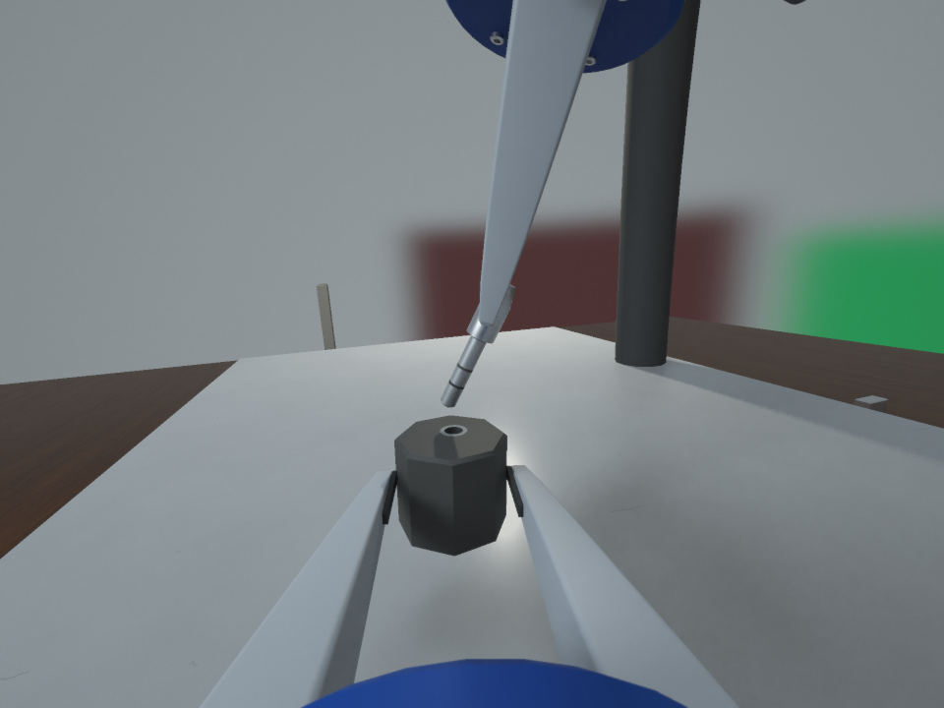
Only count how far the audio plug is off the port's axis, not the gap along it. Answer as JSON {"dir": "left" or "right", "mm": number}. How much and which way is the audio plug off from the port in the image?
{"dir": "left", "mm": 2.3}
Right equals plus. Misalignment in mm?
-2.3 mm
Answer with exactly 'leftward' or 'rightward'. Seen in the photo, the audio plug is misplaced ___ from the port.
leftward
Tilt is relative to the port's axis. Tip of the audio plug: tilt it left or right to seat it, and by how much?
Right by 25.0°
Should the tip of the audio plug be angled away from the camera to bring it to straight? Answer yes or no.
no
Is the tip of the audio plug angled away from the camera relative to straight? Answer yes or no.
yes
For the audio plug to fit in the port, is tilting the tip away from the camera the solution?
No
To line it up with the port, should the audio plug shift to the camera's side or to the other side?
the camera's side
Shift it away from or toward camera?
Toward
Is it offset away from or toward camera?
Away
